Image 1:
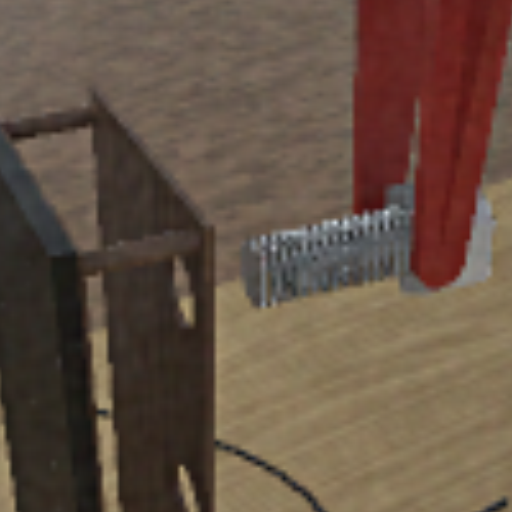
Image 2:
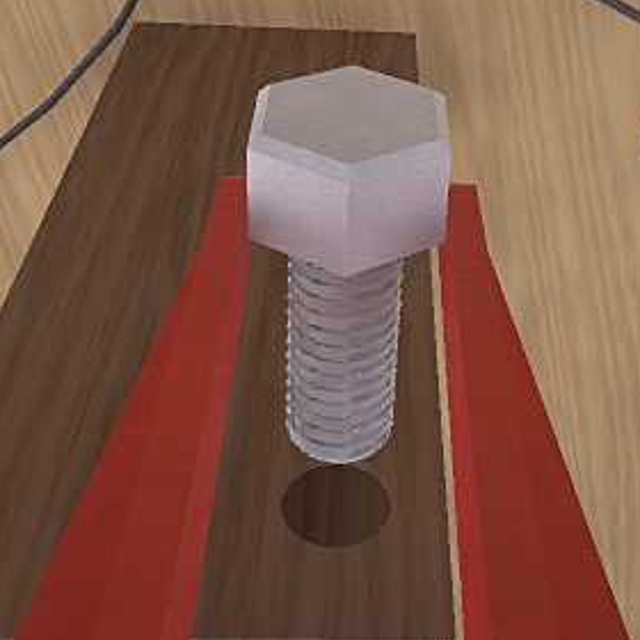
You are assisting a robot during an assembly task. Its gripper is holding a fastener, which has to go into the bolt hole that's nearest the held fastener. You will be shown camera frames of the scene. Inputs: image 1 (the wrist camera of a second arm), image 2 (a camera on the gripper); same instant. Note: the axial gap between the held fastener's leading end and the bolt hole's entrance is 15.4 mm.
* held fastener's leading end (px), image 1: (251, 274)
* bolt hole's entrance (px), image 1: (186, 287)
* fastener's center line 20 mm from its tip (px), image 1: (334, 256)
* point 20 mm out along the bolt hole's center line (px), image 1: (270, 269)
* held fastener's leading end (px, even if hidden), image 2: (339, 424)
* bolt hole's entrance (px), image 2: (336, 499)
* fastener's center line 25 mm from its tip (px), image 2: (344, 289)
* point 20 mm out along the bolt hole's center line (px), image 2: (340, 402)
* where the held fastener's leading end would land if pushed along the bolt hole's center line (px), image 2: (336, 498)
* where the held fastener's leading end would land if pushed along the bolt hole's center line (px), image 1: (186, 289)
